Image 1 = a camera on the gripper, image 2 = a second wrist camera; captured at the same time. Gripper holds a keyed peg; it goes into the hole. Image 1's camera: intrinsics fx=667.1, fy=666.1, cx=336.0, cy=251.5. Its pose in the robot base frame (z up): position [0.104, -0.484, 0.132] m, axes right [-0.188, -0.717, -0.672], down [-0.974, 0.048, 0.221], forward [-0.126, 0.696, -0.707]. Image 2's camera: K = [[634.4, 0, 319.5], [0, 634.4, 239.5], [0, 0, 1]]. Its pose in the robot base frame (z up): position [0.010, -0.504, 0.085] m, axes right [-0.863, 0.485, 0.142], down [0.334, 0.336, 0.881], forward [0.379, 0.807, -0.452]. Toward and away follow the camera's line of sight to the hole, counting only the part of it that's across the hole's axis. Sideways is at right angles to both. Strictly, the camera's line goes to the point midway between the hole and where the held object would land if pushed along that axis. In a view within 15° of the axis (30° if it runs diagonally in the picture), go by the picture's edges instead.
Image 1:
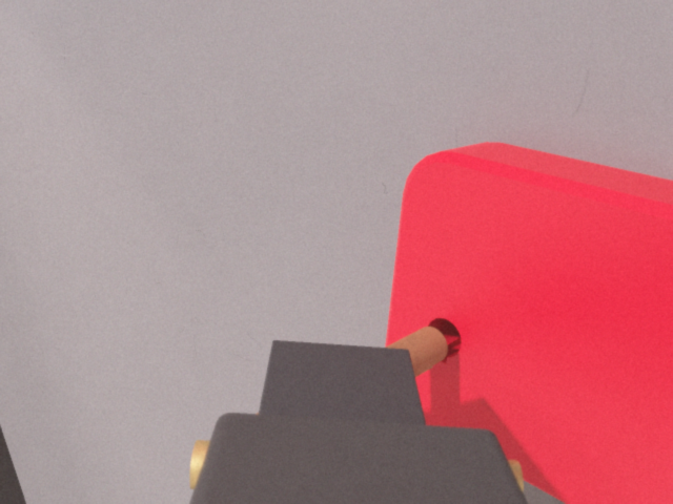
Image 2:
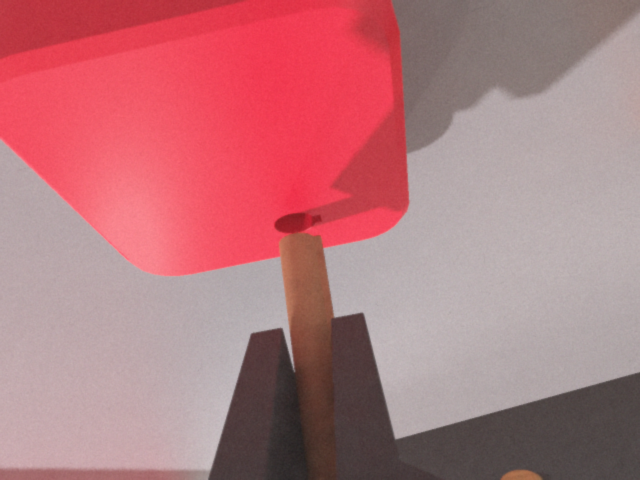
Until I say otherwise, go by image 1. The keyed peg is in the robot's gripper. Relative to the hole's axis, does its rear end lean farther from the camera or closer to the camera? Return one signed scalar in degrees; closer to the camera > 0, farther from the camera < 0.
+0.1

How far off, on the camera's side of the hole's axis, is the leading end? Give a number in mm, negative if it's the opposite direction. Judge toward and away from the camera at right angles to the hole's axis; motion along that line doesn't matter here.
0
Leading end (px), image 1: [432, 343]
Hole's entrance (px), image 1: [443, 337]
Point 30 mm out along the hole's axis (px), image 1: [351, 389]
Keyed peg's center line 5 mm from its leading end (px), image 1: [418, 351]
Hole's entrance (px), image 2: [294, 223]
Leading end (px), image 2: [297, 240]
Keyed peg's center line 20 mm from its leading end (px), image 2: [309, 331]
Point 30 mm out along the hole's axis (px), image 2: [314, 360]
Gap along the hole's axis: 4 mm
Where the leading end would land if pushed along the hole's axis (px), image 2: [294, 223]
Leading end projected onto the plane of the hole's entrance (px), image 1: [443, 337]
